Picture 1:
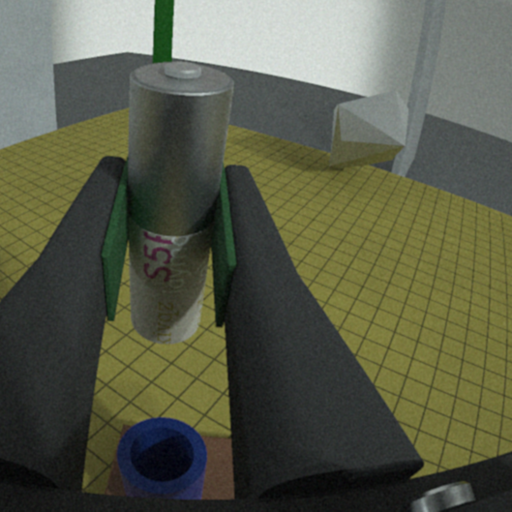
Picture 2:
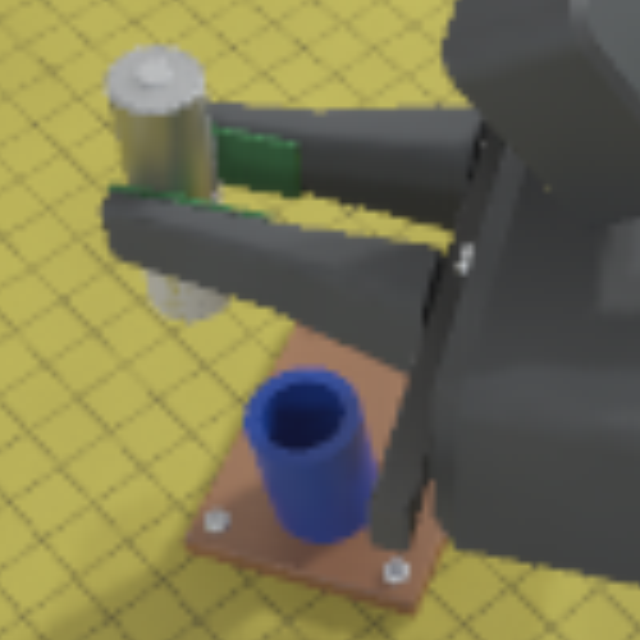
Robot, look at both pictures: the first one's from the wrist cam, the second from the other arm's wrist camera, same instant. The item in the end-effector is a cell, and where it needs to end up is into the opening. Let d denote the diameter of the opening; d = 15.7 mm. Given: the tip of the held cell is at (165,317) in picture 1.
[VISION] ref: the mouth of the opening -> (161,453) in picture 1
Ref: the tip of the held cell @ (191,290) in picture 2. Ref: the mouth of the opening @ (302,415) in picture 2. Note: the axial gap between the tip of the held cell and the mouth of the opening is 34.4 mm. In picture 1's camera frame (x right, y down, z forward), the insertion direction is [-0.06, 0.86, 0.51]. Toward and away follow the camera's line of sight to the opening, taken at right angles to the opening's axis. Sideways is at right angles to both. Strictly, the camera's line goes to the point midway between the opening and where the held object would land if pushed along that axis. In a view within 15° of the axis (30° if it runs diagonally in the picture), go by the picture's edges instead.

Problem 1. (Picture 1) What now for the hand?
Swing the cell's tail end 6.4 deg away from the viewer, pivoting on its tip. Move the cell 1.5 mm to the left and 13.6 mm toward the viewer. Then slide it straight in.
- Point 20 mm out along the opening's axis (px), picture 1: (160,410)
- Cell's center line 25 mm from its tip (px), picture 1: (171,221)
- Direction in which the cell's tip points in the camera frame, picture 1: [-0.10, 0.80, 0.60]
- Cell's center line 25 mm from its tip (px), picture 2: (174,192)
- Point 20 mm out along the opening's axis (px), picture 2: (282,353)
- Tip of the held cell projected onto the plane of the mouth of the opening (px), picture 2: (233,402)
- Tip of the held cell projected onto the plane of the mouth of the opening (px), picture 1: (166,408)

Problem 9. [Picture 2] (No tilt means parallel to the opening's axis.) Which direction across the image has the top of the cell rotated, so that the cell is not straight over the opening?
Right

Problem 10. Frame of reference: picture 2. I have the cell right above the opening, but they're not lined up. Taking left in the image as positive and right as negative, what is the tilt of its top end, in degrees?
-6.5°
